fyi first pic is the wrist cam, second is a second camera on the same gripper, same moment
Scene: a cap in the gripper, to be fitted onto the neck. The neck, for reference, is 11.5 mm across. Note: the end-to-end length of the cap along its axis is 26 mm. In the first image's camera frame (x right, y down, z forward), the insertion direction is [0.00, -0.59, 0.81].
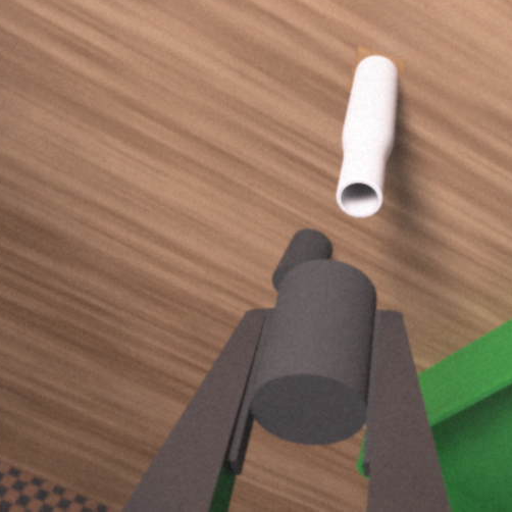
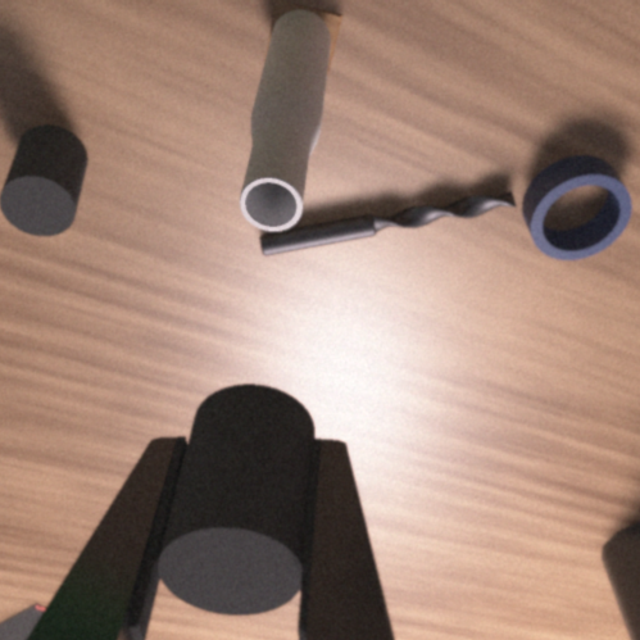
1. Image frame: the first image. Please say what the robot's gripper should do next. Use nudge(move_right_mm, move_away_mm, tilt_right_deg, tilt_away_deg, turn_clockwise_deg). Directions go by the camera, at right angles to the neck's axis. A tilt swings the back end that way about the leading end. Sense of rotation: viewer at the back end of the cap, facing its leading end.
nudge(3.2, 8.4, 0, -3, 0)

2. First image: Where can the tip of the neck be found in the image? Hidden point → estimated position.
[359, 198]

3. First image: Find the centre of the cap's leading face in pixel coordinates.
[328, 295]

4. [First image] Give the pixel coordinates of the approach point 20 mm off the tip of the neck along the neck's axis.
[352, 246]

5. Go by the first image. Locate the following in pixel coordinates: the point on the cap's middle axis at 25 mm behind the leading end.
[309, 408]

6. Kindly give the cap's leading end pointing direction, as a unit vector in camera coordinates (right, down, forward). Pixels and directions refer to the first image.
[0.00, -0.63, 0.78]

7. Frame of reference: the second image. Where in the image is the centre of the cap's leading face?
[255, 427]

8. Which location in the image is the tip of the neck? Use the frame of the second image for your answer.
[271, 205]

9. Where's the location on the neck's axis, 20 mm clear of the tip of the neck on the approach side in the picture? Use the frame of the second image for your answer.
[258, 270]

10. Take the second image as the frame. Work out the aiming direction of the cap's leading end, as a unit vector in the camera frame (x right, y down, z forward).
[0.00, -0.63, 0.78]

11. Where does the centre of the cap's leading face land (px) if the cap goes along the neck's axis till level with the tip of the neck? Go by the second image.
[283, 245]

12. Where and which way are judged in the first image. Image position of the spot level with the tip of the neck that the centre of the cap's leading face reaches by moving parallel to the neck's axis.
[351, 167]
